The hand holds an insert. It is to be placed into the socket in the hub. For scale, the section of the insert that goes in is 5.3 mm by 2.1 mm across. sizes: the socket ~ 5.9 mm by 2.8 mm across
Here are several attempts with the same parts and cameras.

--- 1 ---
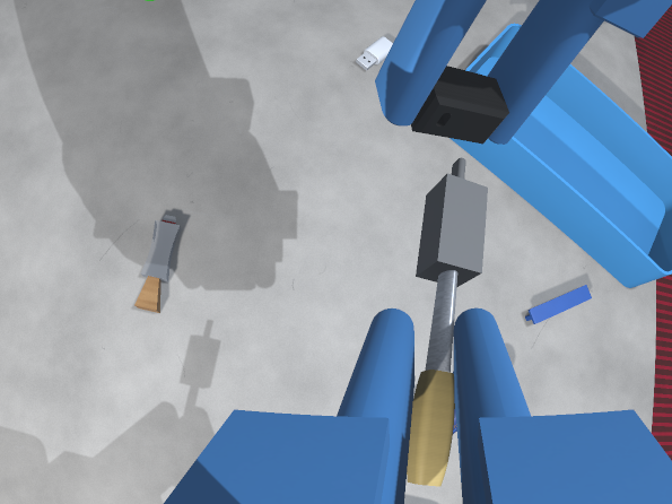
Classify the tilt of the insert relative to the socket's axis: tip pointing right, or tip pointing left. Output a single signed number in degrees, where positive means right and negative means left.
17.6

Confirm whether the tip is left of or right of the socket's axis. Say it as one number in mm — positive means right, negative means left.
1

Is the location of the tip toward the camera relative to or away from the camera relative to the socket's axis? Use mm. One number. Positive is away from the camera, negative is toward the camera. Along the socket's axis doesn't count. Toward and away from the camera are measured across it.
-1
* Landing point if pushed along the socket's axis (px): (445, 117)
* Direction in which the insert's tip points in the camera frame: [0.12, -0.91, 0.40]

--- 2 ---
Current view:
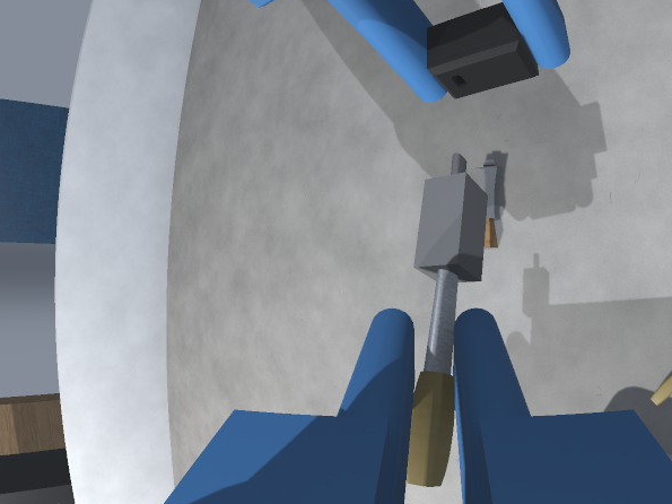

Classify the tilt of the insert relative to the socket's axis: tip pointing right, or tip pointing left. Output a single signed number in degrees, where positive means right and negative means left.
6.2

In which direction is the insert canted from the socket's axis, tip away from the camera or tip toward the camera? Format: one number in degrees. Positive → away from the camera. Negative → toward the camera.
3.4

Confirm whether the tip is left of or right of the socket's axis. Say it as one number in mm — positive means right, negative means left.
-1

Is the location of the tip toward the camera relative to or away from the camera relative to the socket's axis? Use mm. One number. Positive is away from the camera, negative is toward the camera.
9
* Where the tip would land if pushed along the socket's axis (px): (457, 100)
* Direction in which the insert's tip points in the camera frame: [0.12, -0.93, 0.35]

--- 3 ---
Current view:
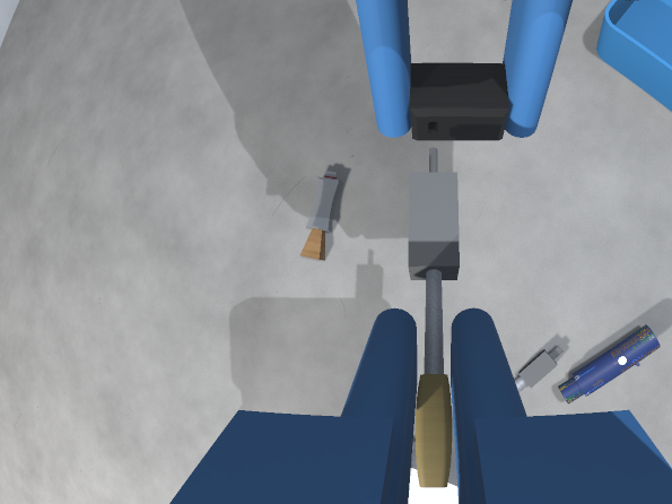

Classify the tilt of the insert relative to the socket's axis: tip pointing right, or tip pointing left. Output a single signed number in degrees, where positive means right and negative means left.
0.0

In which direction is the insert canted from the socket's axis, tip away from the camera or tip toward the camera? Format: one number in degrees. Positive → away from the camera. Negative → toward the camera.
0.0

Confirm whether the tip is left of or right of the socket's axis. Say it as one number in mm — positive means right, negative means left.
0

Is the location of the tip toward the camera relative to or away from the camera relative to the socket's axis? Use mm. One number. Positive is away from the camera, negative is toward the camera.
0
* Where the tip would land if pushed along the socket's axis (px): (433, 127)
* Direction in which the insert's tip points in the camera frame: [0.01, -0.95, 0.30]

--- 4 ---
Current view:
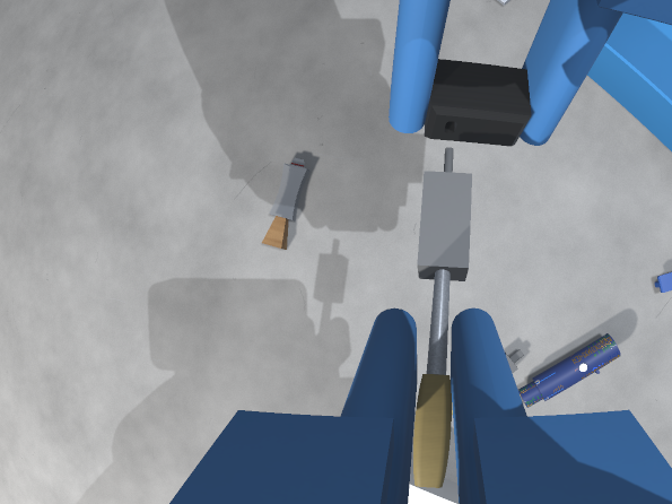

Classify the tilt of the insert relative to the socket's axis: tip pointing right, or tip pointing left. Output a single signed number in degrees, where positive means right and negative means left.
2.2

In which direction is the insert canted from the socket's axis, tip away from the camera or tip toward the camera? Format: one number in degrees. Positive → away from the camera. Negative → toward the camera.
0.2

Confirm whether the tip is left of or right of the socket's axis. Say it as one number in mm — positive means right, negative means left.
0

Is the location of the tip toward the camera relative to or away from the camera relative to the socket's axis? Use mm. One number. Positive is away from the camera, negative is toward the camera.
3
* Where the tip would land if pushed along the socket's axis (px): (449, 133)
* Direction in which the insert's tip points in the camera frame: [0.07, -0.95, 0.29]

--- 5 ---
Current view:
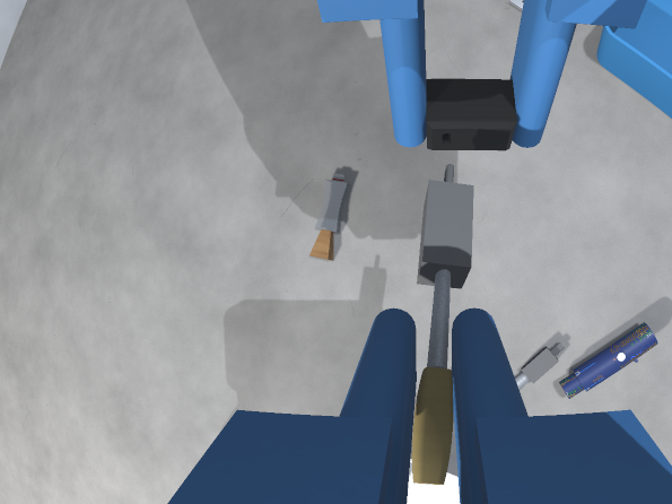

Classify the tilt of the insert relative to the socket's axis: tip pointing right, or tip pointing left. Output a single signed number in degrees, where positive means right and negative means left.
3.5

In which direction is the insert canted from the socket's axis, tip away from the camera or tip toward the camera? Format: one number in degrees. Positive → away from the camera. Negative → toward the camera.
10.7

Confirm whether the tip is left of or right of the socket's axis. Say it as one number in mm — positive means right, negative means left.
1

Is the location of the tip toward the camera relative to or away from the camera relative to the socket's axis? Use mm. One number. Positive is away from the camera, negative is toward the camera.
-2
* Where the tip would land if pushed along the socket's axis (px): (448, 134)
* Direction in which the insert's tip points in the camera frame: [0.08, -0.88, 0.47]

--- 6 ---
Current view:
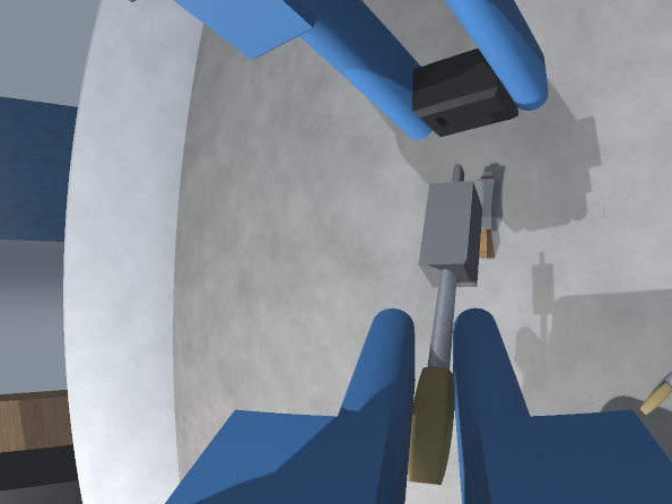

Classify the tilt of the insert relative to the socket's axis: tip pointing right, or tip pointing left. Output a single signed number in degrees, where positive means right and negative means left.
5.3

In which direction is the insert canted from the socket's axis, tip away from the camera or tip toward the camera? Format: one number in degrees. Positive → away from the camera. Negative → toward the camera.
10.7

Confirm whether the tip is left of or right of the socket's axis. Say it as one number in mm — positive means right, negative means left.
4

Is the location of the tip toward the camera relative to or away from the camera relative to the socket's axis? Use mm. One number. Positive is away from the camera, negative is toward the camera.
3
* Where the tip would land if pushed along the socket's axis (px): (458, 128)
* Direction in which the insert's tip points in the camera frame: [0.12, -0.88, 0.46]

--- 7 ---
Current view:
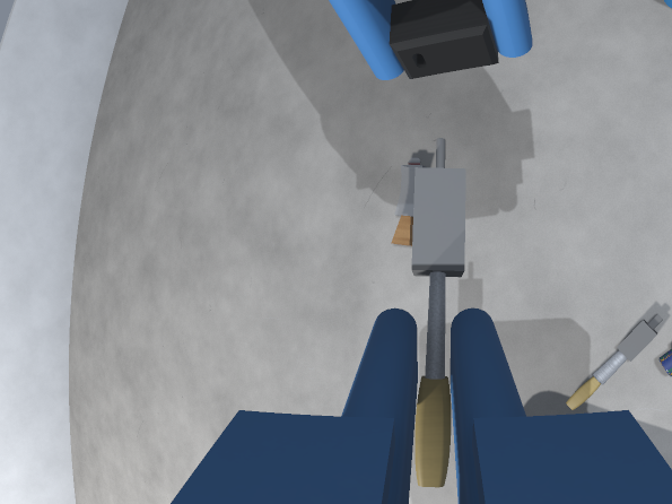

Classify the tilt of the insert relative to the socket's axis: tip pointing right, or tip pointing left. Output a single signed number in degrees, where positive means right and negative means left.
1.4

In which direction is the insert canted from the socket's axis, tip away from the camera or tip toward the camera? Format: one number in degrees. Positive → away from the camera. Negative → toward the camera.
-9.2

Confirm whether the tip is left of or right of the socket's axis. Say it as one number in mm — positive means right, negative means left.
5

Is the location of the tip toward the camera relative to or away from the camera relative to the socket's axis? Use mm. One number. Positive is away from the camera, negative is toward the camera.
3
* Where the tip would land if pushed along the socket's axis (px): (439, 68)
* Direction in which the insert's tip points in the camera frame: [0.03, -0.99, 0.16]

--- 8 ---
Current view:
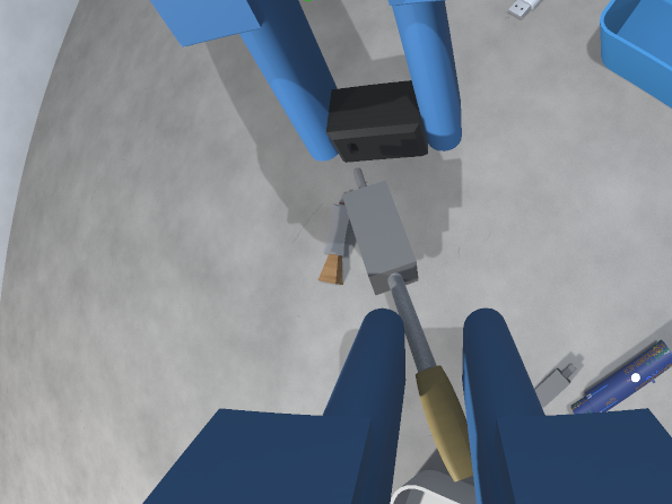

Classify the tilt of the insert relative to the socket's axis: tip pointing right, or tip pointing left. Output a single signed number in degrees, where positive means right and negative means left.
-19.2

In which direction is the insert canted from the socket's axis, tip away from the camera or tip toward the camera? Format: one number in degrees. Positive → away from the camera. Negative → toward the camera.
7.7

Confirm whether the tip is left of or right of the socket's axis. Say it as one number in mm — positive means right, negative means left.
2

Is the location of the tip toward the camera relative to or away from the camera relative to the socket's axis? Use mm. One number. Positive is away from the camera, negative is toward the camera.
-1
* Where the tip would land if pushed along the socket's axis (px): (359, 147)
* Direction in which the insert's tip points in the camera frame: [-0.33, -0.86, 0.40]
